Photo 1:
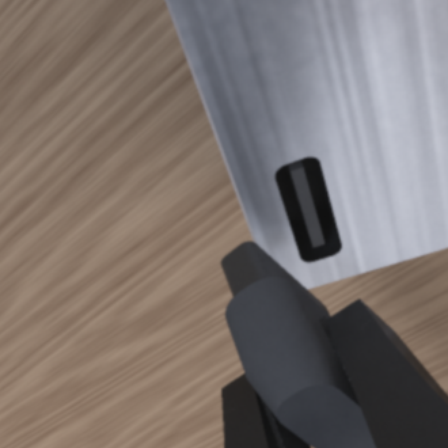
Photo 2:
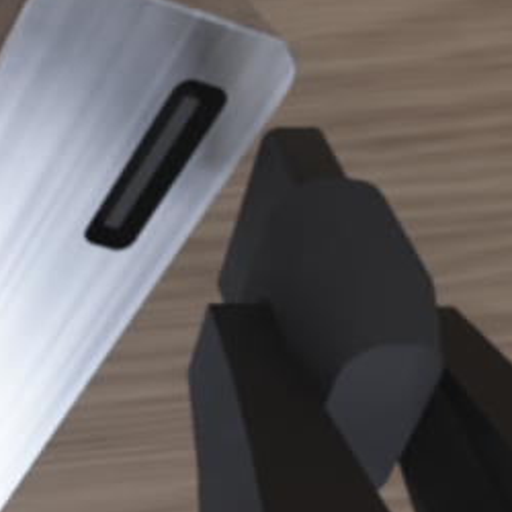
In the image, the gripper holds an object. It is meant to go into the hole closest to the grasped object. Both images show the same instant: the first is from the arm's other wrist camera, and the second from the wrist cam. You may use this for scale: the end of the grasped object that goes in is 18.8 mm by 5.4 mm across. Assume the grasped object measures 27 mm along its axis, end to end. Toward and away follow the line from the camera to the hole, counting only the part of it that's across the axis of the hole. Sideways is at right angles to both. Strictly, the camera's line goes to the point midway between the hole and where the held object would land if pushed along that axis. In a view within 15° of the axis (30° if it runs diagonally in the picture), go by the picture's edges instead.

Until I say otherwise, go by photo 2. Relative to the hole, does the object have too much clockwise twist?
No.
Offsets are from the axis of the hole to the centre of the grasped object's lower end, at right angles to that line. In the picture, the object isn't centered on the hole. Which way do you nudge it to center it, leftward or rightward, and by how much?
Leftward, 6 mm
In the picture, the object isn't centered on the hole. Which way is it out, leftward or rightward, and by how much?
Rightward, 6 mm
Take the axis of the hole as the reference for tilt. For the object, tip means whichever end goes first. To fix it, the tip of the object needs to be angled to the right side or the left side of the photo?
It needs to be angled to the left side.
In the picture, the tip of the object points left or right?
right
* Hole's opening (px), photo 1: (309,212)
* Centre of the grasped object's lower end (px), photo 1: (274,285)
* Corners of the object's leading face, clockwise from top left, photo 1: (215,261), (249,236), (329,309), (297,330)
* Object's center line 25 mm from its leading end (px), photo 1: (333,418)
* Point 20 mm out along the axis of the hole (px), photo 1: (346,317)
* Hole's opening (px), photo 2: (153,169)
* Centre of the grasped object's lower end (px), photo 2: (267,213)
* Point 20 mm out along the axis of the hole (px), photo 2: (231,298)
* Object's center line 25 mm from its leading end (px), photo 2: (356,413)
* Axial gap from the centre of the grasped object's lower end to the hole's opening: 9 mm
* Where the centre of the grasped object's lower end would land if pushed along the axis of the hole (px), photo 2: (231,162)
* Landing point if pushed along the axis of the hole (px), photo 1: (262,244)
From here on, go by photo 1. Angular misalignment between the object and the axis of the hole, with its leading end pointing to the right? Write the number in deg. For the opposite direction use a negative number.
-5
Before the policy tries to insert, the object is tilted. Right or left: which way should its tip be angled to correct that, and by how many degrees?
Right, 5 degrees
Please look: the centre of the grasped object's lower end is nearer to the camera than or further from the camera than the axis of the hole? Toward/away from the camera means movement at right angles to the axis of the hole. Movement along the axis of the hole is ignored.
Further
